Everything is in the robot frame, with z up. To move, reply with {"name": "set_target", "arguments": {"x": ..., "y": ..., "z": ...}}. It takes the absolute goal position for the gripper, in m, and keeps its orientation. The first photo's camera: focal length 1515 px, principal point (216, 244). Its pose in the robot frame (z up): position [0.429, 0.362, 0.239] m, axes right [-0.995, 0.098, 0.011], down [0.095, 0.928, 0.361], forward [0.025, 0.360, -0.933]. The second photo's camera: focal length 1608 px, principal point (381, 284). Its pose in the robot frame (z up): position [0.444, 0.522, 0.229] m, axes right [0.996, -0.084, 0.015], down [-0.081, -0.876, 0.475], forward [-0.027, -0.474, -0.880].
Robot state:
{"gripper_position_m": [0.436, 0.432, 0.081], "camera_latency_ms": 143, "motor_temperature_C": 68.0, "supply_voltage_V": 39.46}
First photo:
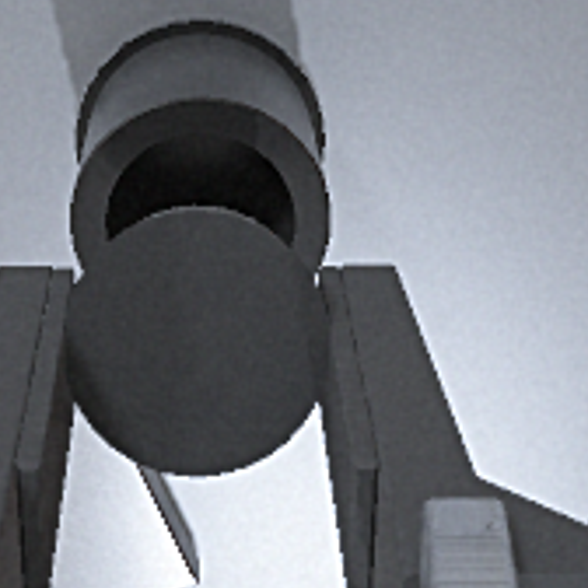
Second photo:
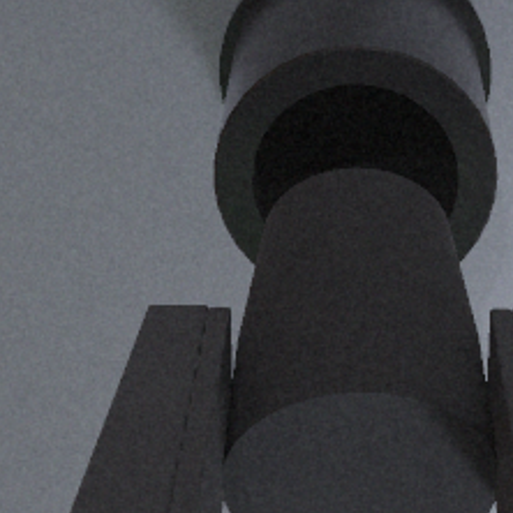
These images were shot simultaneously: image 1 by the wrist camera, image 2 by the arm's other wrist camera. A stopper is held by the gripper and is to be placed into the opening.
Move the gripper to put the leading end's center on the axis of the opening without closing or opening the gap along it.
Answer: {"name": "set_target", "arguments": {"x": 0.436, "y": 0.430, "z": 0.081}}
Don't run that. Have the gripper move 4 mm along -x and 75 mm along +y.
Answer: {"name": "set_target", "arguments": {"x": 0.432, "y": 0.507, "z": 0.081}}
